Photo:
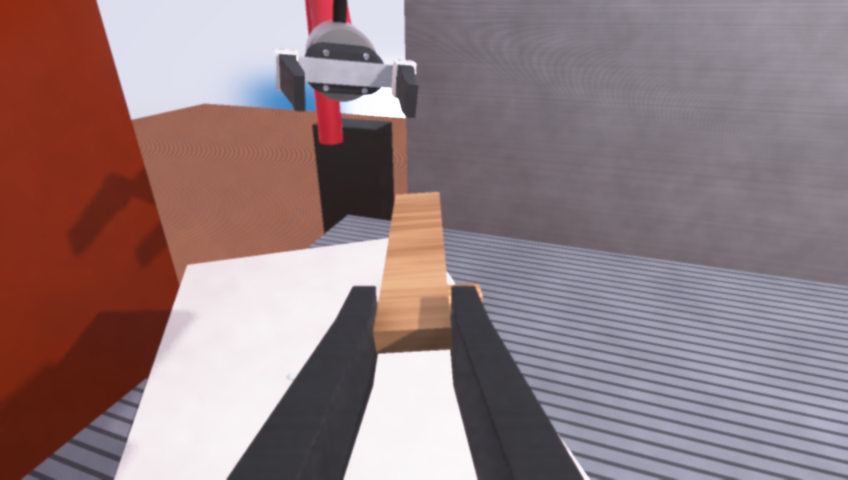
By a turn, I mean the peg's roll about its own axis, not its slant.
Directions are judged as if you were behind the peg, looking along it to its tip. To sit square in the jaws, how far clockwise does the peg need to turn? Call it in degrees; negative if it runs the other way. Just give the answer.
4.1
